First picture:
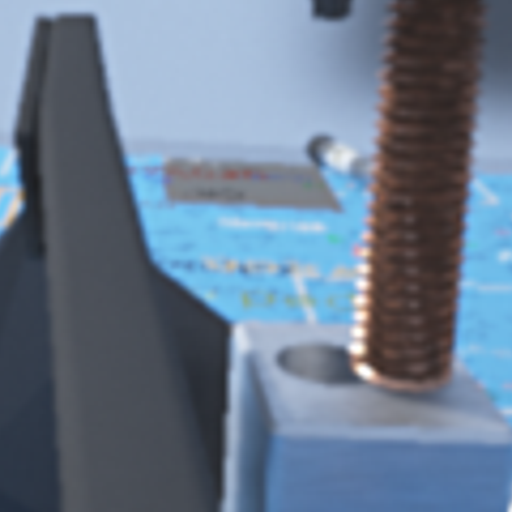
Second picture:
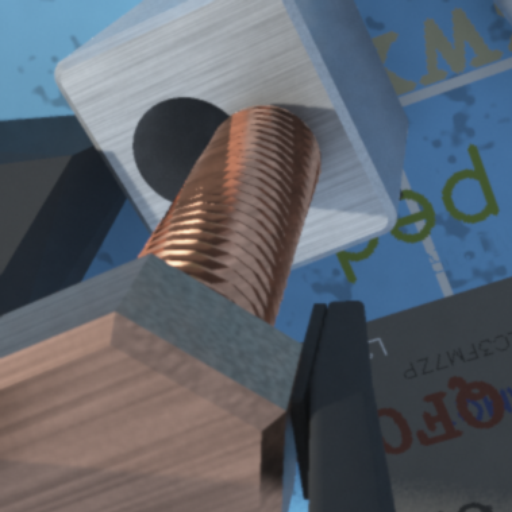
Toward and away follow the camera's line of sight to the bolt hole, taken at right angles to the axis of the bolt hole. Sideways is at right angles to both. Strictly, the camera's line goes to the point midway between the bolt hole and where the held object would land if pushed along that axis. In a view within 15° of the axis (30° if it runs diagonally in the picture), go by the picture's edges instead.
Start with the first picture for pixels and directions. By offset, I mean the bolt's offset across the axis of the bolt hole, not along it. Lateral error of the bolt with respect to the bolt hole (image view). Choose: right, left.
Right
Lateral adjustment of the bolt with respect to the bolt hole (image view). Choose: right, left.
Left
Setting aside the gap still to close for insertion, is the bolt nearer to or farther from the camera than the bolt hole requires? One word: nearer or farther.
nearer
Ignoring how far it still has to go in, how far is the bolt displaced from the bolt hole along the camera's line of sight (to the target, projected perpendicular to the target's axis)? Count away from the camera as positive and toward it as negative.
-1.9 mm
